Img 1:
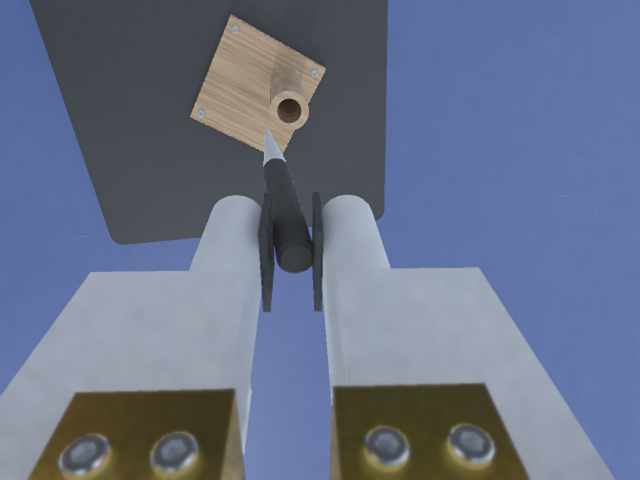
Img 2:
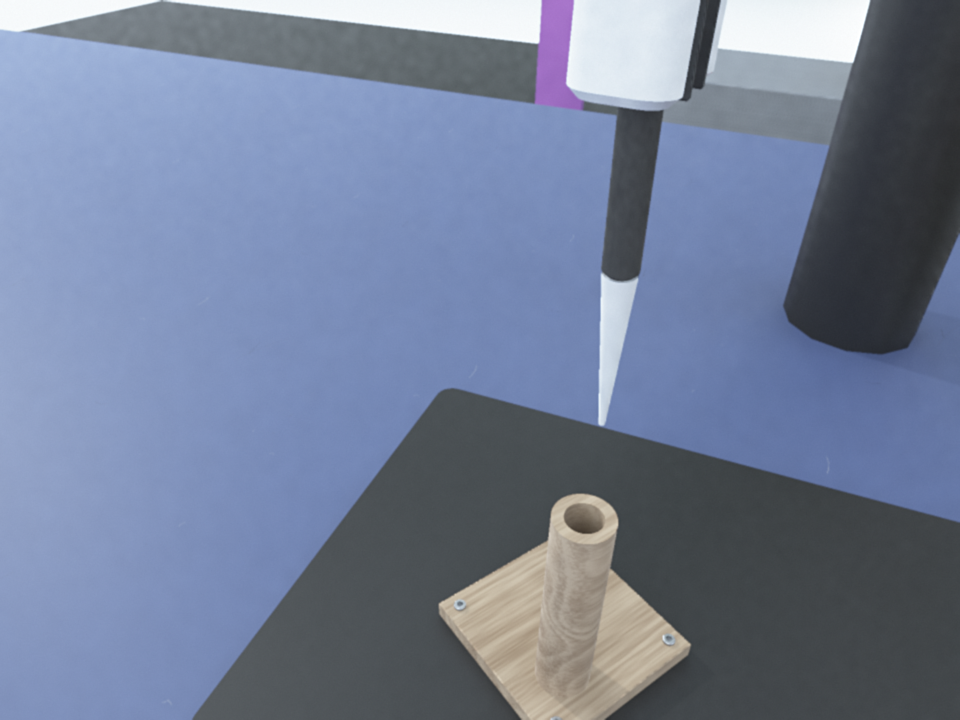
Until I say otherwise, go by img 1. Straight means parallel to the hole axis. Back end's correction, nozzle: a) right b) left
b

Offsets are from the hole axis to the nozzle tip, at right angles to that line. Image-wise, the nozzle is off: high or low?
Low

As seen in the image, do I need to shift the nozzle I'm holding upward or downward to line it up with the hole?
upward

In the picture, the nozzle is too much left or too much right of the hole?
Too much left

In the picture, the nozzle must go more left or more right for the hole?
More right

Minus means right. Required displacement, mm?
-10.2 mm
